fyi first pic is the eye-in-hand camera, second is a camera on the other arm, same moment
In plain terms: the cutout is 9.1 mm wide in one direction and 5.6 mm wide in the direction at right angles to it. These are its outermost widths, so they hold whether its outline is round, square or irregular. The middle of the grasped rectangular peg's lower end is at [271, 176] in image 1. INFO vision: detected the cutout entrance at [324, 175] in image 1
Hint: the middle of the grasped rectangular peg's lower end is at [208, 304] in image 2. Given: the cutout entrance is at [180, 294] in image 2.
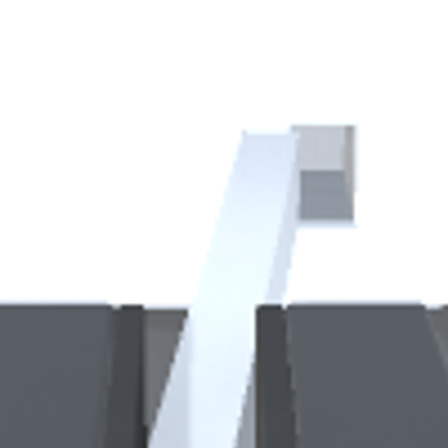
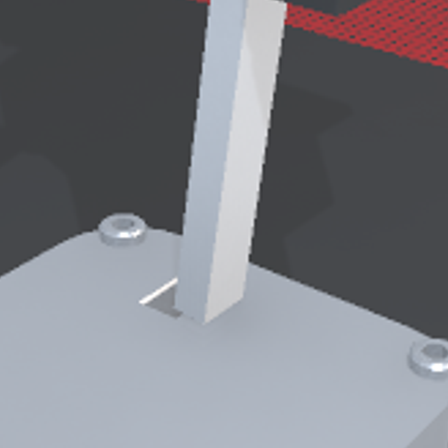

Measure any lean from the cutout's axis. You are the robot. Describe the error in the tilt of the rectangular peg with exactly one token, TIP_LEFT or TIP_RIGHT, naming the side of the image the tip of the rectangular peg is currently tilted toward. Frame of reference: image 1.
TIP_RIGHT

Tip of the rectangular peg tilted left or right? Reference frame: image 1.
Right

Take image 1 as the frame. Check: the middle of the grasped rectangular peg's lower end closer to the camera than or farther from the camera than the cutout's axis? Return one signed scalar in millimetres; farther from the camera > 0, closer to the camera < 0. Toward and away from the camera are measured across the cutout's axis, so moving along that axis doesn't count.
-0.8

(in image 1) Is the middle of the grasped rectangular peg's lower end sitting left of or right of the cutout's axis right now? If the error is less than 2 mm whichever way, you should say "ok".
left

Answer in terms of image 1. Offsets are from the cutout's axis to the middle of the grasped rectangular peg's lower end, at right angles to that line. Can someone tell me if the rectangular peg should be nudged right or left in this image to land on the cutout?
It should be nudged right.
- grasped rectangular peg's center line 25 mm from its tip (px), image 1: [246, 278]
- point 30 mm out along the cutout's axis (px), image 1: [346, 298]
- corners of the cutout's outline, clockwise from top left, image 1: [293, 127], [357, 127], [354, 223], [292, 223]
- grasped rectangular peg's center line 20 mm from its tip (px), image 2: [225, 176]
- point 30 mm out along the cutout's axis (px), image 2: [182, 92]
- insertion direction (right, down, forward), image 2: [-0.05, 0.87, 0.50]
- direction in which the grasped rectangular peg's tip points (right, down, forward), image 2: [-0.14, 0.83, 0.54]
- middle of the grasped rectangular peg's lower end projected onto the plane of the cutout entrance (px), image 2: [208, 307]
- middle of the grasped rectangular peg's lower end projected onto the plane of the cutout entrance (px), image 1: [271, 174]

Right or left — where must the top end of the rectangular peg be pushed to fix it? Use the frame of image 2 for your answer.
It must be pushed to the left.

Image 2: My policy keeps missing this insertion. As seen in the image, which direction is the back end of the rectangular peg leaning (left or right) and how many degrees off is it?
Right, 5 degrees
